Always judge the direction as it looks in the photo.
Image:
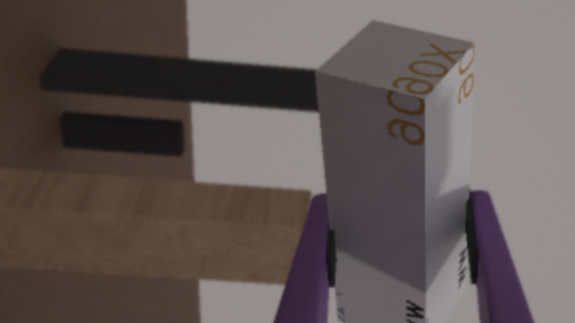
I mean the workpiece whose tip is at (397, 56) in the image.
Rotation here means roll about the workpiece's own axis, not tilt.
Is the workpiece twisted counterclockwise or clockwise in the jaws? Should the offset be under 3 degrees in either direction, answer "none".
clockwise
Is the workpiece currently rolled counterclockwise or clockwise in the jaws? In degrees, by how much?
clockwise, 27 degrees
